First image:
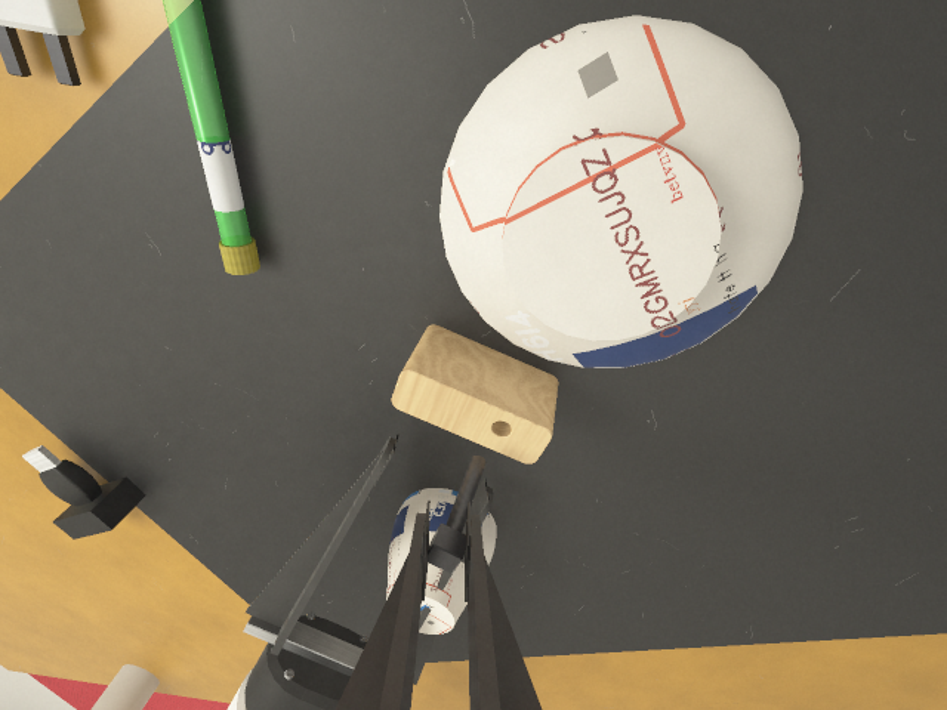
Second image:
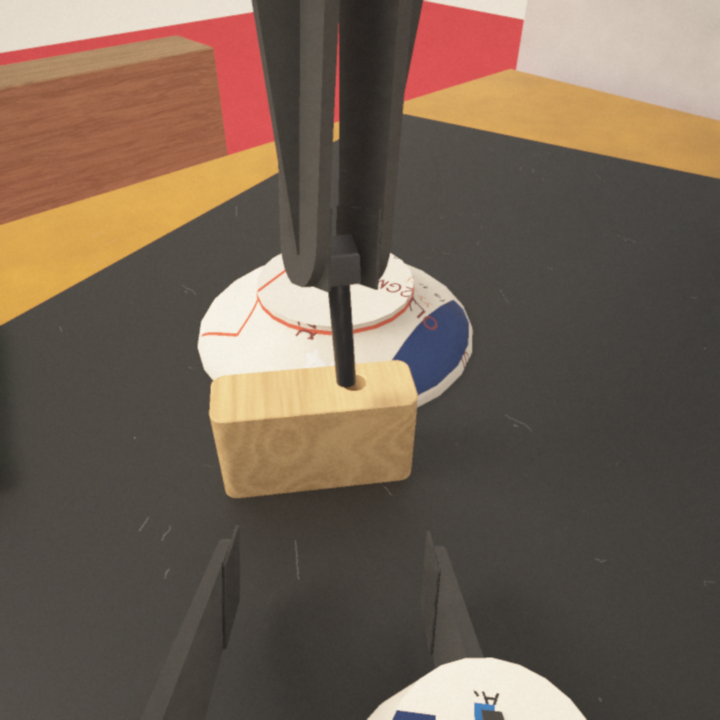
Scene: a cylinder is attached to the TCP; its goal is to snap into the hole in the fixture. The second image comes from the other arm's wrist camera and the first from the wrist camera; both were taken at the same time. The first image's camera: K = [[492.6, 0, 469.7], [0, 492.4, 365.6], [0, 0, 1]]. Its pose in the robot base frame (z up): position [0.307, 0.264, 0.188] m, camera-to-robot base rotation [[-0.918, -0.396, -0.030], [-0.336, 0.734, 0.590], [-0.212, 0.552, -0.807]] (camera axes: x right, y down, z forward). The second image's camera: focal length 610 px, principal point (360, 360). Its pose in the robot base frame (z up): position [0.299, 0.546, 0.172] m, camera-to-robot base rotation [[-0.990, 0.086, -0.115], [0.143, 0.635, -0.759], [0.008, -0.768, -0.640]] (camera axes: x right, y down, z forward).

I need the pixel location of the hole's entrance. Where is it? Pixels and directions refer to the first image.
(501, 429)

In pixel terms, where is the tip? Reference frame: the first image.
(478, 461)

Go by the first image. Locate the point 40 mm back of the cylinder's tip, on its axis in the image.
(448, 542)

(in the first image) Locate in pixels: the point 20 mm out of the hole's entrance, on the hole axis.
(493, 464)

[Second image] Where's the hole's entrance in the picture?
(353, 381)

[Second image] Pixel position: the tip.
(346, 380)

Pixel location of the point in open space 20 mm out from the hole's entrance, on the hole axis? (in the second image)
(353, 333)

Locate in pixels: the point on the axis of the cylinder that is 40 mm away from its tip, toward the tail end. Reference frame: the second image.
(337, 268)

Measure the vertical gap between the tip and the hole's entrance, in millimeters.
10.7 mm

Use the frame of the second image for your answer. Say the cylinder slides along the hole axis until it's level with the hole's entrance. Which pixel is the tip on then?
(346, 406)

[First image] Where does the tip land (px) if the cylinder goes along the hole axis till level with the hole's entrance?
(483, 443)

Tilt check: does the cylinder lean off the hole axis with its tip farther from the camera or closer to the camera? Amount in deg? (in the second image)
Farther, 1°

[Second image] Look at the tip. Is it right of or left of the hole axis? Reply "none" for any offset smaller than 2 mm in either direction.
Left

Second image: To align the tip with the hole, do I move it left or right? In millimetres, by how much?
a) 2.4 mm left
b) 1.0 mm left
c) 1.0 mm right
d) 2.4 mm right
d

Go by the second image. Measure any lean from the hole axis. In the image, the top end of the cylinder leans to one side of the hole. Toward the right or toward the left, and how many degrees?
Toward the left, 3°

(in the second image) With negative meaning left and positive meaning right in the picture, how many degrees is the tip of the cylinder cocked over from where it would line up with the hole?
3°

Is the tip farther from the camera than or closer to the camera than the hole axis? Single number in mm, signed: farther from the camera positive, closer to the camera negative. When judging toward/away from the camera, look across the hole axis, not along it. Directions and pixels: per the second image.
-11.4
